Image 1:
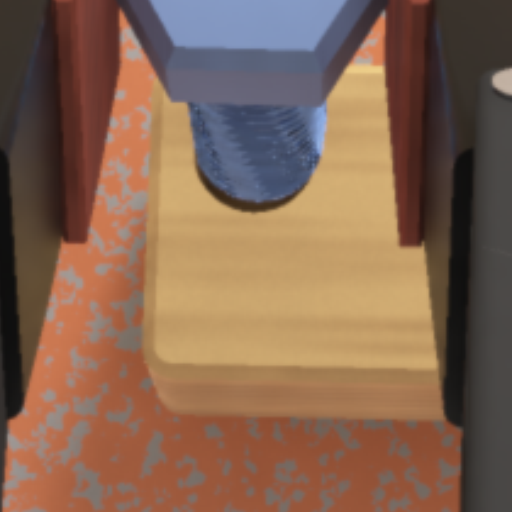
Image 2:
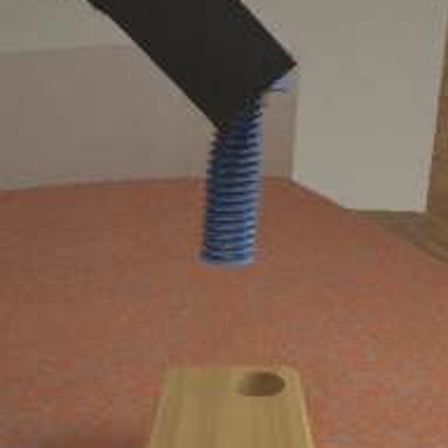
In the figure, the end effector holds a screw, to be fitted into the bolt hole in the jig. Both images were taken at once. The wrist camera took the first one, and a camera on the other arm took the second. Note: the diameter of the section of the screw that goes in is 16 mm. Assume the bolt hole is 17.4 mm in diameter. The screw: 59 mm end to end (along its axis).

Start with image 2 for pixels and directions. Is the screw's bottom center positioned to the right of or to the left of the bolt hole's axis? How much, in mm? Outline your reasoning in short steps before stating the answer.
Bottom at [226, 259], bolt hole at [257, 384]
Gap along the axis ≈ 40.2 mm
Pushed straight in, it lands at [226, 386]
Its miss has a component of 30.9 px left
Scale that way ≈ 3.19 px/mm
Offset = 30.9 / 3.19 = 9.7 mm
So: 9.7 mm left

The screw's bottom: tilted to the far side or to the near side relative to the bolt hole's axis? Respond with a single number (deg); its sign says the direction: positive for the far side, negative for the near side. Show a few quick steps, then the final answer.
If it were straight, the screw would be seen about 76° from end-on
It's seen about 76° from end-on
Its back end leans 76 - 76 = 0°
So: 0

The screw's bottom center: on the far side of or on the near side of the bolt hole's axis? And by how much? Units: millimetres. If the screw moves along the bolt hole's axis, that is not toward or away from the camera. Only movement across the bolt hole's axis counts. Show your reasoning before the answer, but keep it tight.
Image 2: bottom at [226, 259], bolt hole at [257, 384]
Image 1: bottom at [259, 141], bolt hole at [254, 152]
Let g be the gap along the axis, d the offset away from image 2's camera, and s the offset to the right in image 2
s ≈ -9.7 mm
In image 2 it looks 35.3 mm out along the axis: 0.9 g + 0.44 d + 0.01 s = 35.3
In image 1 it looks 0.6 mm across the axis (right is positive): -1.0 d + 0.06 s = 0.6
Solving: g = 39.9 mm, d = -1.2 mm
So: 1.2 mm to the near side
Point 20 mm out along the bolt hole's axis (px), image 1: [252, 112]
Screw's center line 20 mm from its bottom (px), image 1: [256, 84]
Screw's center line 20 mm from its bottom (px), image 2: [231, 190]
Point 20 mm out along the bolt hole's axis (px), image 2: [258, 324]
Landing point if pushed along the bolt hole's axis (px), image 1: [262, 219]

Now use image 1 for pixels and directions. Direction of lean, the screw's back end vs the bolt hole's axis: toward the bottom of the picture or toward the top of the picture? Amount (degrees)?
3° up
